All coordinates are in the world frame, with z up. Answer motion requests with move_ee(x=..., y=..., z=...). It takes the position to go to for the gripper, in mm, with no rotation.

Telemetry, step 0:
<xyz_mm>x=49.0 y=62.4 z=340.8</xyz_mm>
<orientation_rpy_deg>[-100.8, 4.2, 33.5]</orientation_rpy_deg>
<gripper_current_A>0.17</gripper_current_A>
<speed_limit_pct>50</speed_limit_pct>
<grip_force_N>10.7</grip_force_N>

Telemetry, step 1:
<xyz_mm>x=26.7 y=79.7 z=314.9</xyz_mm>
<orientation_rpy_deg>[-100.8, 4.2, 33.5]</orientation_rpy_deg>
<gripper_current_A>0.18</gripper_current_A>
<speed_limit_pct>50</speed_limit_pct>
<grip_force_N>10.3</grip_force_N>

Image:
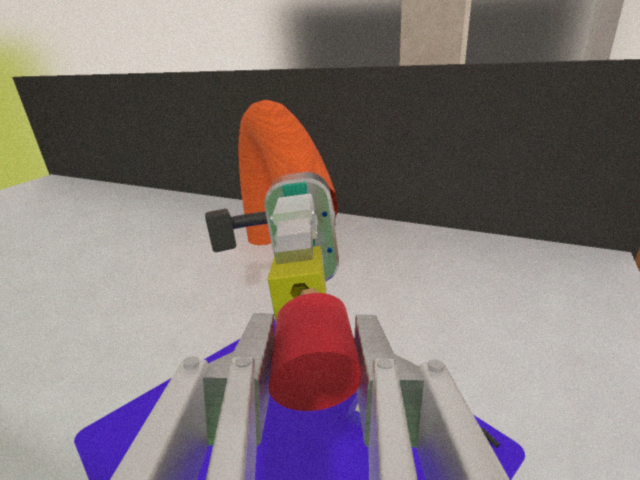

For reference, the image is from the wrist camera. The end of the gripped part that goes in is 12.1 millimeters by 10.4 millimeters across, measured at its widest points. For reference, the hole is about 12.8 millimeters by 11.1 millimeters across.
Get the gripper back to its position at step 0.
move_ee(x=49.0, y=62.4, z=340.8)
